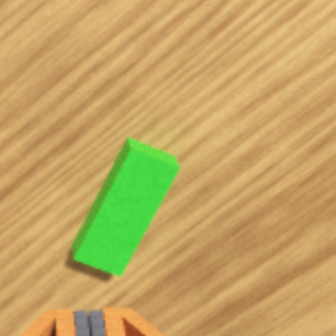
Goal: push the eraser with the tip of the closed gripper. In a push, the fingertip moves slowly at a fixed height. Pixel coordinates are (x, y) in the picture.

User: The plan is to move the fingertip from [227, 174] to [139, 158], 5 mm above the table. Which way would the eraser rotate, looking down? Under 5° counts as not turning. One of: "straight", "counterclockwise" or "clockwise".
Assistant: counterclockwise
